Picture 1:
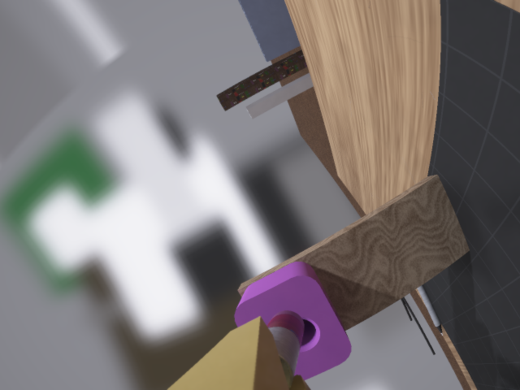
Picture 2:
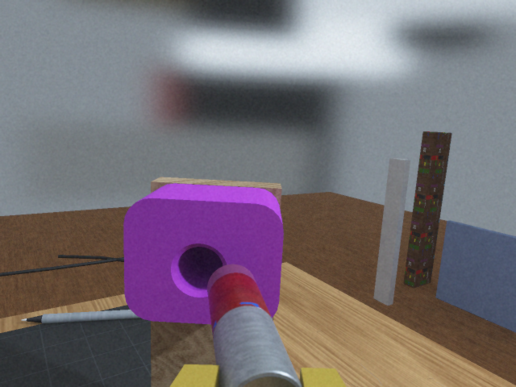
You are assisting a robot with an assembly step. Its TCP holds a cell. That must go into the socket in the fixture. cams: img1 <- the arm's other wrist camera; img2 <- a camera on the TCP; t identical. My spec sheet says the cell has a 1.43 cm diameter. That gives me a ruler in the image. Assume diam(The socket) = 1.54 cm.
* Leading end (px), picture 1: [287, 326]
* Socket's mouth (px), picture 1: [299, 335]
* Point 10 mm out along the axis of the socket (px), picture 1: [300, 345]
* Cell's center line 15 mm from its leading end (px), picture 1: [282, 337]
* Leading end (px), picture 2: [231, 286]
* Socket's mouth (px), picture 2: [199, 270]
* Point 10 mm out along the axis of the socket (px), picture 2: [193, 283]
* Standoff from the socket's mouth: 12 mm
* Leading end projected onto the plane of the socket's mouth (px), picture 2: [234, 271]
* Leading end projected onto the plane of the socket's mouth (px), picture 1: [287, 315]

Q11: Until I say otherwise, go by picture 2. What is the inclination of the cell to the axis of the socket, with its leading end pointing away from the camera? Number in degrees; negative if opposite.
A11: 4

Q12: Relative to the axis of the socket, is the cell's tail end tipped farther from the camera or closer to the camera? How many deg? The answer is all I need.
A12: 4 degrees closer
